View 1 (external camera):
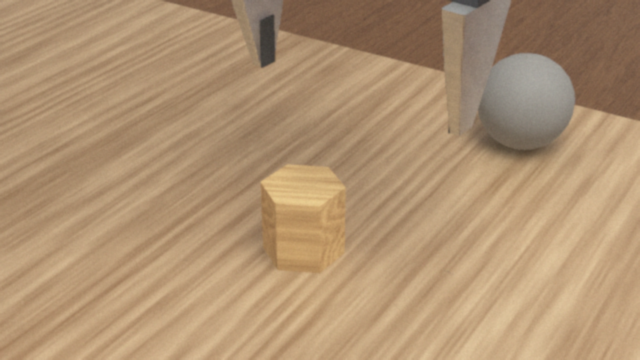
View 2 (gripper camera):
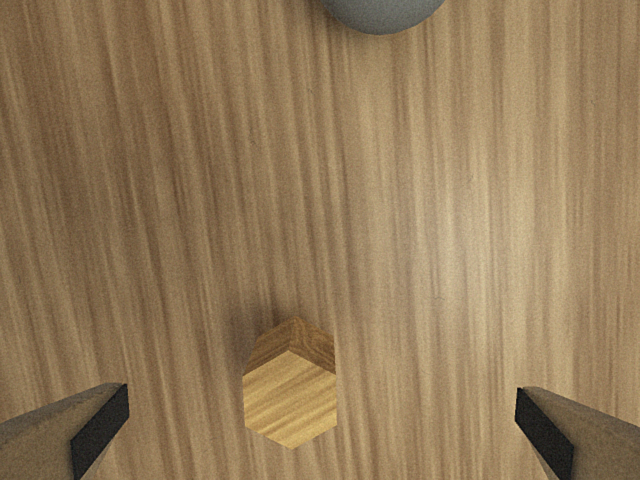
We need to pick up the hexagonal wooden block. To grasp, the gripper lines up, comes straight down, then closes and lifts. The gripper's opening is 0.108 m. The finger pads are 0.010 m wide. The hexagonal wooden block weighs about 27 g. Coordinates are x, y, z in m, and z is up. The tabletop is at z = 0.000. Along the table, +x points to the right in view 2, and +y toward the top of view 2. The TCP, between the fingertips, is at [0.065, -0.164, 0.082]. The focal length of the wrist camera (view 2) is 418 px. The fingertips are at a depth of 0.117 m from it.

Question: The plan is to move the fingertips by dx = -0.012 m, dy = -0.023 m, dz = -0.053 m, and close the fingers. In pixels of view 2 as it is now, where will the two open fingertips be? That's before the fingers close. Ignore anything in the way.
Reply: [163, 382] and [424, 384]

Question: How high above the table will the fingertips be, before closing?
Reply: 0.028 m

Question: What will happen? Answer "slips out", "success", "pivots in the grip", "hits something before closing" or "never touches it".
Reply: success
